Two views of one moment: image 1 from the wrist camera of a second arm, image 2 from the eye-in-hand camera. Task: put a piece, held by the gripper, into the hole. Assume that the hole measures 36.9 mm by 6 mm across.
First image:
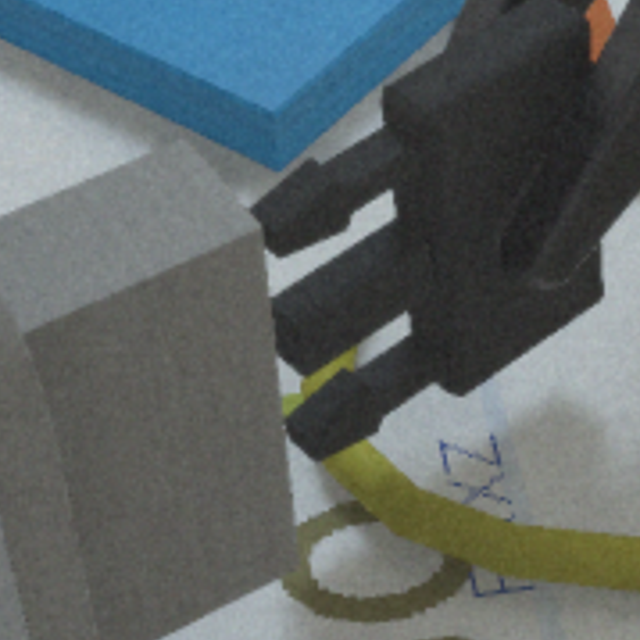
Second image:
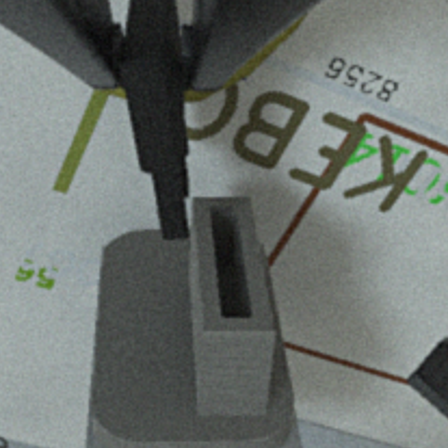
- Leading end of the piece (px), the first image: [282, 342]
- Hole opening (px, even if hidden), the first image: [247, 362]
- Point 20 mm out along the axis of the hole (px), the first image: [434, 275]
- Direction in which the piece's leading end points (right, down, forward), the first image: [-0.79, 0.47, -0.40]
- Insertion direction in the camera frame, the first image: [-0.87, 0.37, -0.32]
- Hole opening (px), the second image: [229, 256]
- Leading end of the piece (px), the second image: [177, 190]
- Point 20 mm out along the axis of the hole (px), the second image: [234, 174]
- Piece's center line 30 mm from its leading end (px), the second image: [156, 61]
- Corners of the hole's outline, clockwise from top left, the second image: [209, 205], [235, 205], [253, 318], [221, 318]
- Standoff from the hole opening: 9 mm
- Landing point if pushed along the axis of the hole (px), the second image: [176, 223]
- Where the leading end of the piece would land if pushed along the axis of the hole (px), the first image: [205, 378]
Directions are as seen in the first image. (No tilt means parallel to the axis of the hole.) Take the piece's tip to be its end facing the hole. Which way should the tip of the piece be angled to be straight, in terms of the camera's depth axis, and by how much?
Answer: Away from the camera, 4.2°
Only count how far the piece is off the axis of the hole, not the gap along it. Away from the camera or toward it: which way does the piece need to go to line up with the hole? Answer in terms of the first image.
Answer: toward
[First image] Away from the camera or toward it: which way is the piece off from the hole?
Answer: away
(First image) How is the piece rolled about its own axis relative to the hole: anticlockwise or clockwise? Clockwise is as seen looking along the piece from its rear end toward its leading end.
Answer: Clockwise
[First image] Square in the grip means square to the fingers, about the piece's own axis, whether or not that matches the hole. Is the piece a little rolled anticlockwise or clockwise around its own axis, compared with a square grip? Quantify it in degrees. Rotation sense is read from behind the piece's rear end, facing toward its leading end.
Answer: Anticlockwise, 0.2°
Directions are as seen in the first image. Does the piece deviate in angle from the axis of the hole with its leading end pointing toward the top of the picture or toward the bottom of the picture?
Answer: Down
